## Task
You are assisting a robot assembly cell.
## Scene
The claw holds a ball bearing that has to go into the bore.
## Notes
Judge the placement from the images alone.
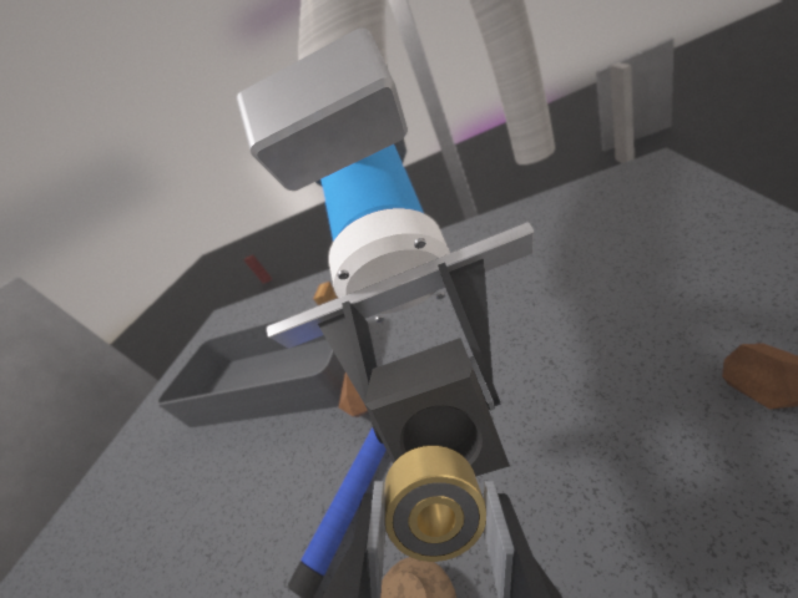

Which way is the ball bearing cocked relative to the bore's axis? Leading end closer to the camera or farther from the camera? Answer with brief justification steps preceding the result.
Leading end at [430, 486]
10 mm back along its center line: [436, 518]
If it were straight, that would be at [432, 520]
The difference has a component of 1.4 px closer to the camera
At about 3.44 px/mm, that's 1.4 / 3.44 = 0.4 mm
Its rear end leans asin(0.4 / 10) = 2° that way, so its leading end points farther from the camera
=> farther
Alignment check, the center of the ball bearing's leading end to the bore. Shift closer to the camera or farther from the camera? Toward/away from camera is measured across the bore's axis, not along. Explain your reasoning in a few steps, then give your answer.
Leading end at [430, 486], bore at [440, 441]
Gap along the axis ≈ 20.6 mm
Pushed straight in, it lands at [426, 435]
Its miss has a component of 7.2 px closer to the camera
Scale that way ≈ 2.68 px/mm
Offset = 7.2 / 2.68 = 2.7 mm
=> farther
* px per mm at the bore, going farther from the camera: 2.7
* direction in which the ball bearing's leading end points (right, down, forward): [-0.05, -0.21, 0.98]
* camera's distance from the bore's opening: 11.8 cm
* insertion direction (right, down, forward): [0.03, -0.25, 0.97]
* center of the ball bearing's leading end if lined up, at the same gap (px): [447, 493]
